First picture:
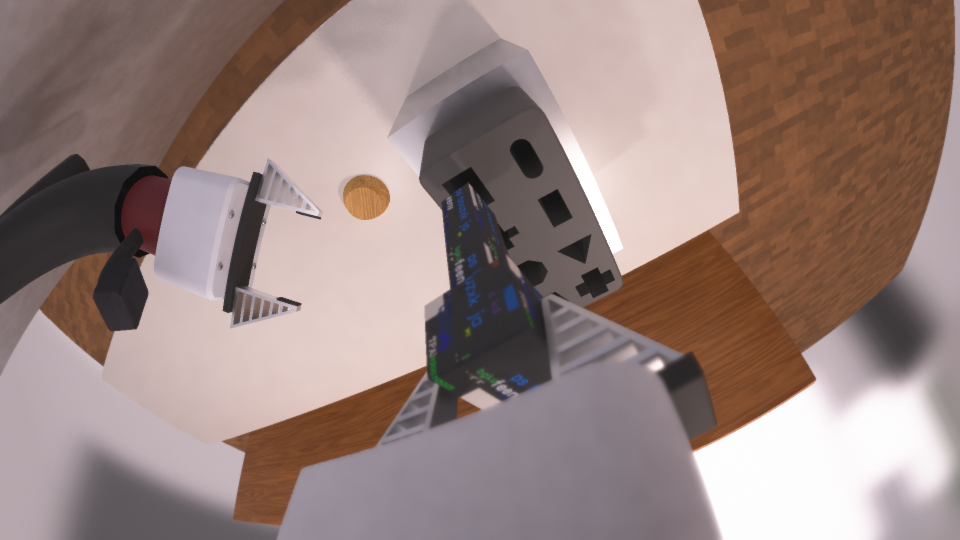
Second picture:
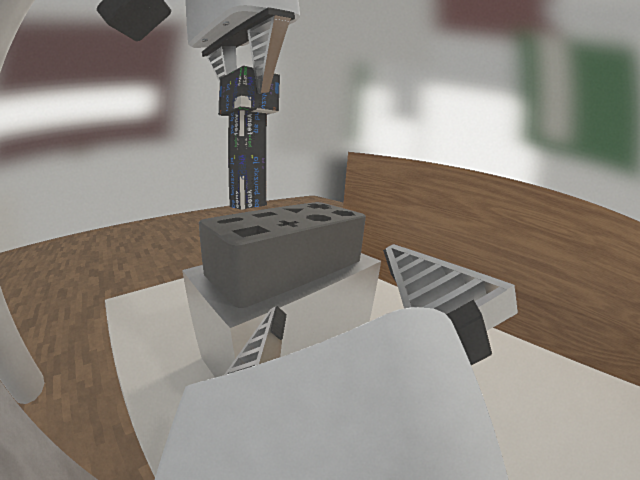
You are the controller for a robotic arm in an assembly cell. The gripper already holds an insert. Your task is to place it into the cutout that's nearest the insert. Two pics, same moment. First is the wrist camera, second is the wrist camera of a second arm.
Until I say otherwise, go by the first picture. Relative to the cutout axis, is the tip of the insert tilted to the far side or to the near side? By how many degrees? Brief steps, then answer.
Tip at (468, 208)
50 mm back along its center line: (482, 267)
If it were straight, that would be at (475, 271)
The difference has a component of 3.0 px to the near side
At about 1.84 px/mm, that's 3.0 / 1.84 = 1.6 mm
Its rear end leans asin(1.6 / 50) = 2° that way, so its tip points to the far side
So: 2 degrees to the far side

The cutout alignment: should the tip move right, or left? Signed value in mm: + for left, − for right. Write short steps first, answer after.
Tip at (468, 208), cutout at (468, 192)
Gap along the axis ≈ 21.0 mm
Pushed straight in, it lands at (466, 189)
Its miss has a component of 2.0 px left
Scale that way ≈ 1.74 px/mm
Offset = 2.0 / 1.74 = 1.1 mm
So: -1.1

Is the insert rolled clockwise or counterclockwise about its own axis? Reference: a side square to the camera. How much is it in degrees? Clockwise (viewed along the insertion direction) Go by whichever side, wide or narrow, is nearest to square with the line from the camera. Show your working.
Across its tip, its midline runs from (455, 217) to (481, 198)
Square to the camera, that would run from (452, 211) to (484, 204)
So it's rolled about 25° counterclockwise
So: 25 degrees counterclockwise

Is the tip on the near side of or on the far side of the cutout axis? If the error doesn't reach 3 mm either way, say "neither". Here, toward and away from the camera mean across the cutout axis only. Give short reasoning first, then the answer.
The first picture: tip at (468, 208), cutout at (468, 192)
The second picture: tip at (248, 206), cutout at (251, 231)
Let g be the gap along the axis, d the offset away from the first picture's camera, and s the offset to the right in the first picture
s ≈ -1.2 mm
In the first picture it looks 8.1 mm out along the axis: 0.48 g + 0.88 d + 0.01 s = 8.1
In the second picture it looks 19.6 mm out along the axis: 0.95 g + 0.02 d + 0.31 s = 19.6
Solving: g = 21.1 mm, d = -2.3 mm
So: neither

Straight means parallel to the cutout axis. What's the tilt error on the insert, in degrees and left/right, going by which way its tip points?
3° left

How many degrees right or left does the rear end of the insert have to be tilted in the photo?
3° left.

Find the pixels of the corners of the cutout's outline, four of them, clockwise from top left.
(441, 184), (470, 166), (495, 200), (467, 216)

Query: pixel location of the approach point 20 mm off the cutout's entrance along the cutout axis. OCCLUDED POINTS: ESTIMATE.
(471, 210)

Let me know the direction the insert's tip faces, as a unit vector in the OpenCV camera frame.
[-0.15, -0.62, 0.77]

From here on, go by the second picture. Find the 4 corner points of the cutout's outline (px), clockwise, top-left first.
(231, 230), (258, 225), (271, 231), (242, 237)

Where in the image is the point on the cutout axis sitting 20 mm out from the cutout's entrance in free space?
(250, 207)

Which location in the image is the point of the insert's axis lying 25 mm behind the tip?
(247, 174)

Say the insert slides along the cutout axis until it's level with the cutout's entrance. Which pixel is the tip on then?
(248, 231)
